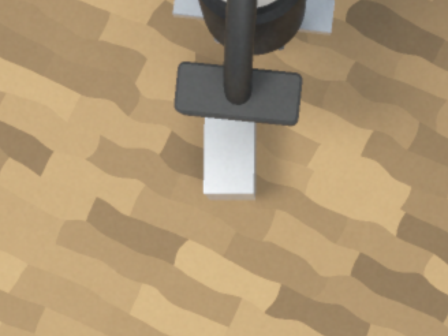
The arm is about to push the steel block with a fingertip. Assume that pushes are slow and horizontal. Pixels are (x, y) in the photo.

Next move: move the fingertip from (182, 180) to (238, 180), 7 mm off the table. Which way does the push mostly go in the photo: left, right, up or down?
right

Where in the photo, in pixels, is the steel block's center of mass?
(231, 142)

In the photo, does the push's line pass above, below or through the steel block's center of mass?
Below it

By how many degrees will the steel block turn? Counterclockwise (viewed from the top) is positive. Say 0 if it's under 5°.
38
